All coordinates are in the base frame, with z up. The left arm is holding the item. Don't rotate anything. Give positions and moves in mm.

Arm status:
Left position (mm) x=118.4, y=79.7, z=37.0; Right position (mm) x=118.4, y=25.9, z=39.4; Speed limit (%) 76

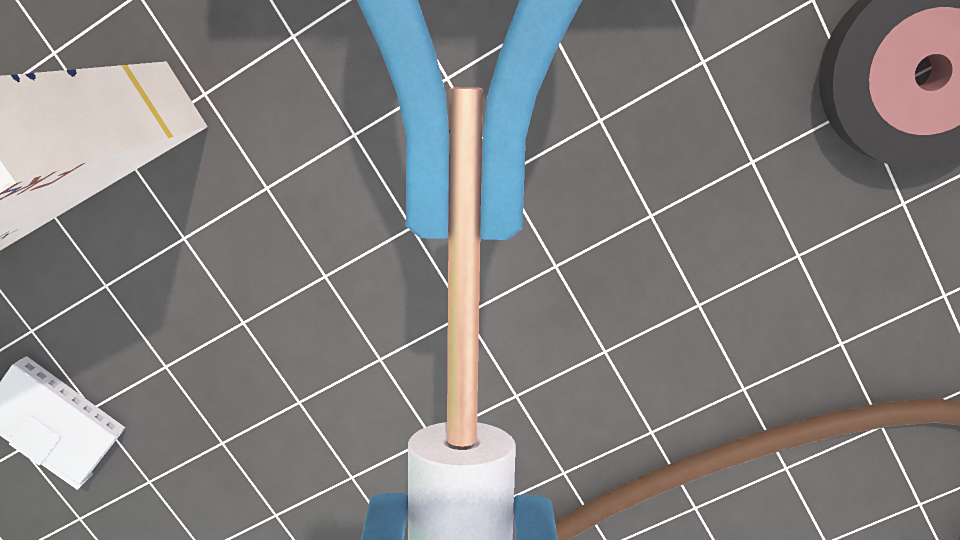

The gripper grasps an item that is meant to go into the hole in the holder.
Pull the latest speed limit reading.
76%
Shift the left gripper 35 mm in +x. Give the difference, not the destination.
x=35.0, y=0.0, z=0.0
